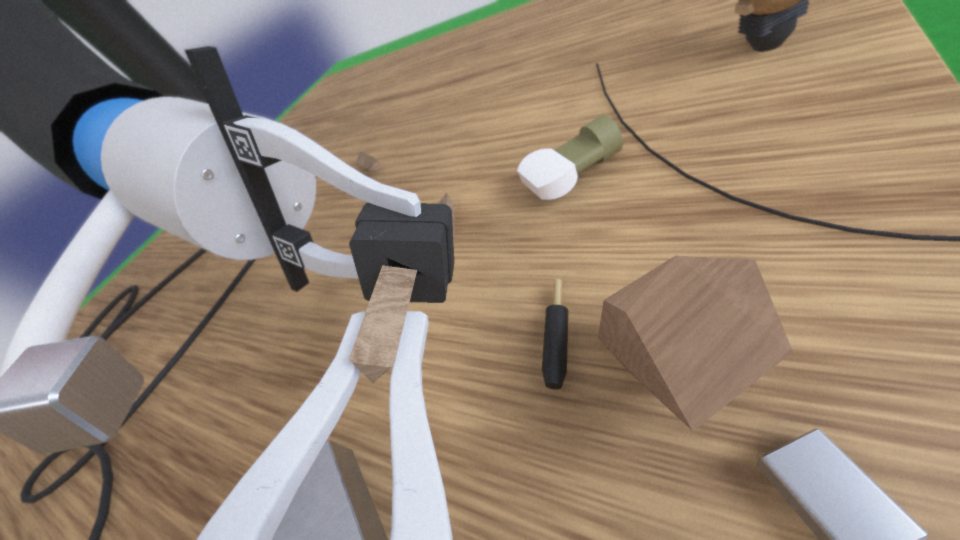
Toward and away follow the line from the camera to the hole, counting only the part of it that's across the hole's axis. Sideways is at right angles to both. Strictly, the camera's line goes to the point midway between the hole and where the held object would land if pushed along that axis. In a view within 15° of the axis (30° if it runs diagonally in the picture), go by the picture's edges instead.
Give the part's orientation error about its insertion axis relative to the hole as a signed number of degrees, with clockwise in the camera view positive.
-21.3°
